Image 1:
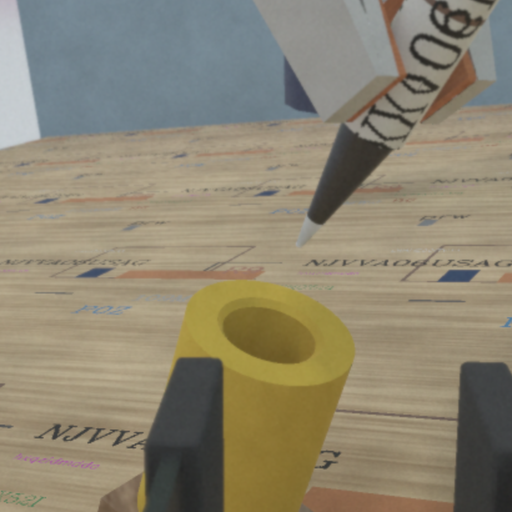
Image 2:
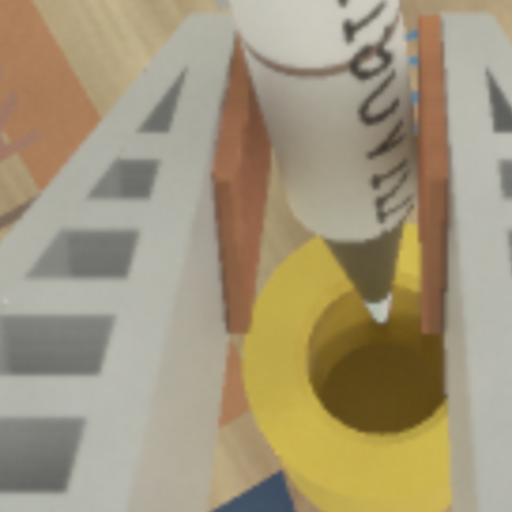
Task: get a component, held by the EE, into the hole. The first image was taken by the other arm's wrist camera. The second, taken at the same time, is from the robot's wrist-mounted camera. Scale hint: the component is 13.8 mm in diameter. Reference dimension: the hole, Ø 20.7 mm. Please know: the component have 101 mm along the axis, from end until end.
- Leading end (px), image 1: (298, 245)
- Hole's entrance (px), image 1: (271, 329)
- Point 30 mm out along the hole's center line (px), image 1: (308, 209)
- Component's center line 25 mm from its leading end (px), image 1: (356, 153)
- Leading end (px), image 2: (381, 316)
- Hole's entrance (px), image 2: (381, 355)
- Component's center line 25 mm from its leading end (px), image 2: (360, 213)
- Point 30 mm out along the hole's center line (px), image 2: (381, 305)
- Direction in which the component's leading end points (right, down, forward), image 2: [0.08, 0.54, 0.84]
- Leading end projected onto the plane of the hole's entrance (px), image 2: (381, 351)
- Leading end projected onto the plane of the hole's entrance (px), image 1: (272, 330)
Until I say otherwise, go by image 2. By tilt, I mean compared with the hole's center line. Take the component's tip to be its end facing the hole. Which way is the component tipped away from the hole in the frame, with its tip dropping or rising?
dropping
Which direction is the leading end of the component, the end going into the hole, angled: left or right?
right
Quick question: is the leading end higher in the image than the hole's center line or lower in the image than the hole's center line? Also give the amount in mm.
Higher, 0.5 mm
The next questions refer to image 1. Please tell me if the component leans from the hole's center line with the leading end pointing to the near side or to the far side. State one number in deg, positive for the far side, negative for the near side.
6.6
